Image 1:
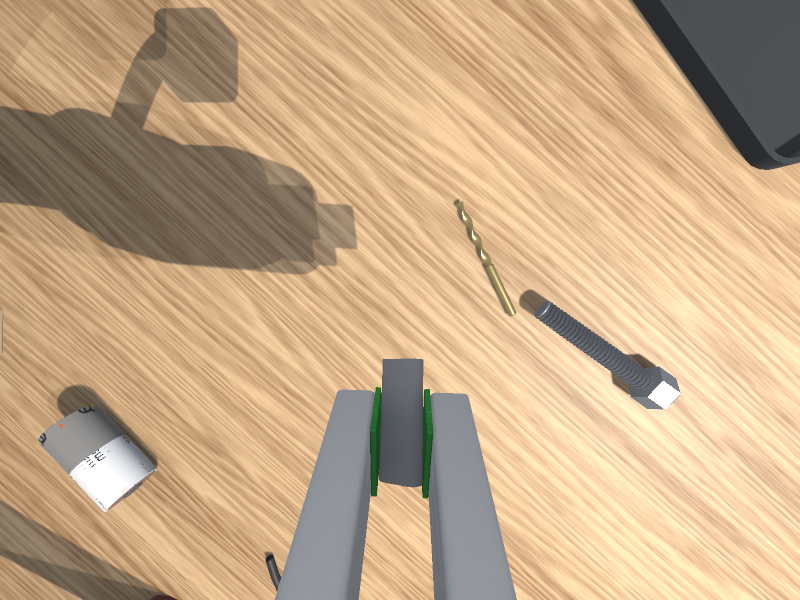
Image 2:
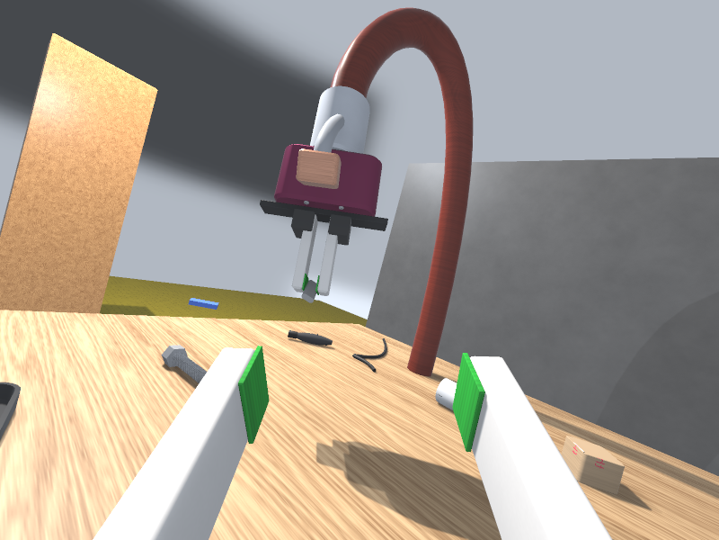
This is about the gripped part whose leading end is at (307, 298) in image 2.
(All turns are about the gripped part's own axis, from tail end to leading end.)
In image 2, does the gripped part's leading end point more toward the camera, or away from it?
toward
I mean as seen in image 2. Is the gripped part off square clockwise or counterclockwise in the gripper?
clockwise
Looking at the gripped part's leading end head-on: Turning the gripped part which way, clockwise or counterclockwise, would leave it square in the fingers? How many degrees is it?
counterclockwise, 28°
